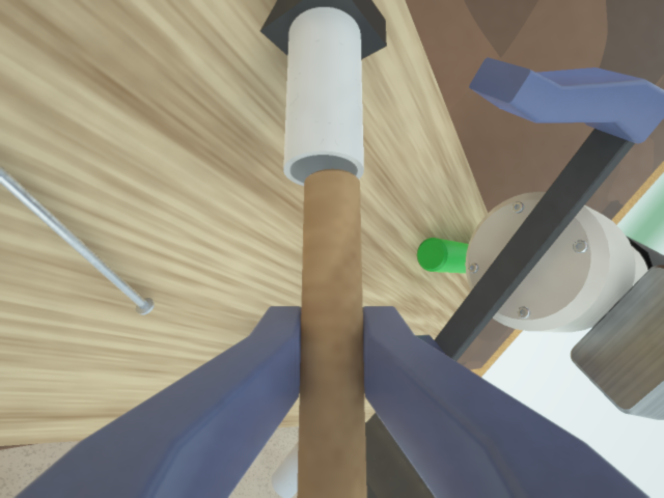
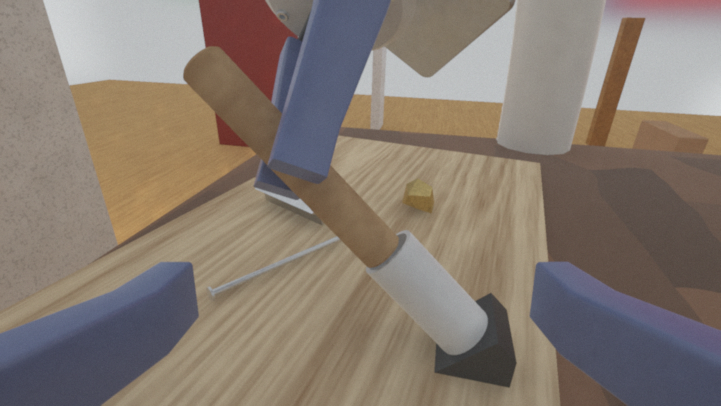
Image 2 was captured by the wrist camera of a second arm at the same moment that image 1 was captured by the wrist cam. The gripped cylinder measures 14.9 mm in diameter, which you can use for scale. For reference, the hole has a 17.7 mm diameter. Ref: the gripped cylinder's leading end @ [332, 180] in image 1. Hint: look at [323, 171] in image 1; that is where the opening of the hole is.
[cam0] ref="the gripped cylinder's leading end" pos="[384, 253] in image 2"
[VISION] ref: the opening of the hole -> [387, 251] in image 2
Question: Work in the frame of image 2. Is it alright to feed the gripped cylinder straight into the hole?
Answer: Not yet. Move the gripped cylinder 1.4 mm to the right and 3.0 mm away from the viewer. Then push it straight in.
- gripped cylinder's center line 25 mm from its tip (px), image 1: [332, 272]
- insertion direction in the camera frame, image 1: [0.00, -0.96, 0.27]
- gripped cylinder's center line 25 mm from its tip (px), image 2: [334, 201]
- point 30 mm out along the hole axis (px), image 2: [328, 189]
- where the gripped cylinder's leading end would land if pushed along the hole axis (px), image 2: [386, 255]
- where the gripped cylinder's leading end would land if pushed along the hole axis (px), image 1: [332, 176]
